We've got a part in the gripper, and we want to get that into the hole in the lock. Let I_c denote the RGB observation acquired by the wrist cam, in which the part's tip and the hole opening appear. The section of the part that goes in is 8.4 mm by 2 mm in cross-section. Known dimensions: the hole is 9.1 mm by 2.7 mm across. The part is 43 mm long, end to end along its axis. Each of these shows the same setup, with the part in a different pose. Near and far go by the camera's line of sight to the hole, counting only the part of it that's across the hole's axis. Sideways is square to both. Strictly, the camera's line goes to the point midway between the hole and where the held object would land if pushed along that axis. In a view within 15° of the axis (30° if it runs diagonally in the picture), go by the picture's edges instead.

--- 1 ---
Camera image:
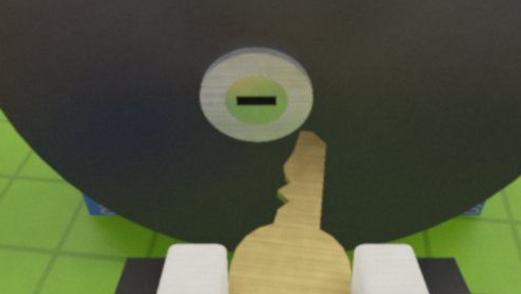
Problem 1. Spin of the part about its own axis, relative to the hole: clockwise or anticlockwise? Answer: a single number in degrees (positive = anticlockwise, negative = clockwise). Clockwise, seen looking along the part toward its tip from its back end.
0
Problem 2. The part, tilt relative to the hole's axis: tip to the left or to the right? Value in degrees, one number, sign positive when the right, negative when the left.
+8
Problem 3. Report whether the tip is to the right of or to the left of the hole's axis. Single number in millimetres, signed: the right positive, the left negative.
+10.7
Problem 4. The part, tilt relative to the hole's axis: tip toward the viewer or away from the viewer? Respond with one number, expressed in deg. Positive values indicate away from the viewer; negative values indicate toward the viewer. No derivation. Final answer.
-5
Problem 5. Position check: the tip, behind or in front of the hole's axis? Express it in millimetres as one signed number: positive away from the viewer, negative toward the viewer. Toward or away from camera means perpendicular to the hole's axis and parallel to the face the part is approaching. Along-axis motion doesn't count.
0.0
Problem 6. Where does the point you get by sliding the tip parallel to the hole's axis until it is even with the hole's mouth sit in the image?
[303, 99]

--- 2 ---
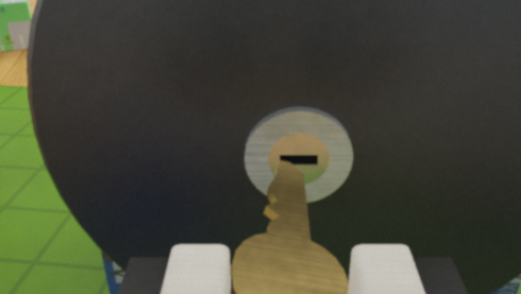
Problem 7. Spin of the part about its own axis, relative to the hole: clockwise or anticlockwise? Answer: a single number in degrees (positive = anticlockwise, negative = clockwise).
-15
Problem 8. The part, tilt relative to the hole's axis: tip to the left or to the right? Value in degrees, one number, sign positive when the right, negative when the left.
0
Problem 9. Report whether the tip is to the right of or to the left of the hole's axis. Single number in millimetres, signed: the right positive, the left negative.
-3.6
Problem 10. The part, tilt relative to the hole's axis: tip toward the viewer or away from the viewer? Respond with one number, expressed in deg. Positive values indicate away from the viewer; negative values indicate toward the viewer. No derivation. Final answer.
-4
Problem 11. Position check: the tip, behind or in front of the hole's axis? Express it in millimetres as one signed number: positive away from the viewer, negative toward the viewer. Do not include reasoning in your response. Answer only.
-3.6
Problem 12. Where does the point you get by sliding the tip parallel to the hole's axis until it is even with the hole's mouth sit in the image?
[282, 147]

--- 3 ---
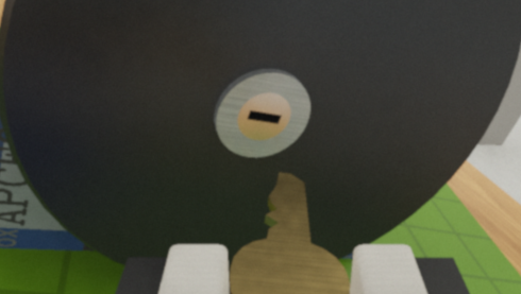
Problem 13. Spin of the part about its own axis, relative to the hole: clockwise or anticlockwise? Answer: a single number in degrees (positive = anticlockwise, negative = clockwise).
+12
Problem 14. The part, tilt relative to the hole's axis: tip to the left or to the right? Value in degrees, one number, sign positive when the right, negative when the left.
+13
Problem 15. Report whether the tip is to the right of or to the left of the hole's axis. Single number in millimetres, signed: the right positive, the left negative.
-2.7
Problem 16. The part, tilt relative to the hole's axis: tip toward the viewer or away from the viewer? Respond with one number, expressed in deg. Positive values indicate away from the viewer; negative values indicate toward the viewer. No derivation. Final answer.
+13
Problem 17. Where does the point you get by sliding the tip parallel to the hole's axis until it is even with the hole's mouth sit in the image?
[254, 121]

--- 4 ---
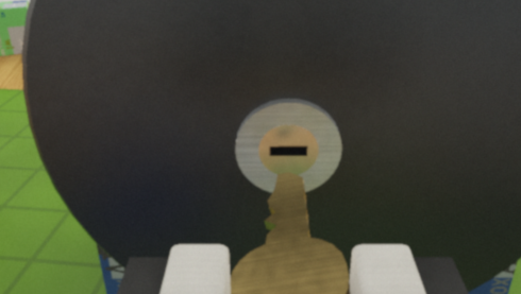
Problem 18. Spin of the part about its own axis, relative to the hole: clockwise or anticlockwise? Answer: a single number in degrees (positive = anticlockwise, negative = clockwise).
+12
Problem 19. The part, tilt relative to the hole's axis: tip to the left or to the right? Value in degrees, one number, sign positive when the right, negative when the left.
0
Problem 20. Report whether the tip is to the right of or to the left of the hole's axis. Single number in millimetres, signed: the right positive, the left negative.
-1.3
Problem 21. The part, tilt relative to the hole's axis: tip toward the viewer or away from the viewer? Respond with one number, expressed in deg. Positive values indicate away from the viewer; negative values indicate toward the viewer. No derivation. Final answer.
0
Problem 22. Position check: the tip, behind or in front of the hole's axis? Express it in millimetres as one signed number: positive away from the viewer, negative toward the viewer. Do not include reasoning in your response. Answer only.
+0.5
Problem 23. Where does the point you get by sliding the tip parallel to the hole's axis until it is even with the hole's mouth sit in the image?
[283, 152]
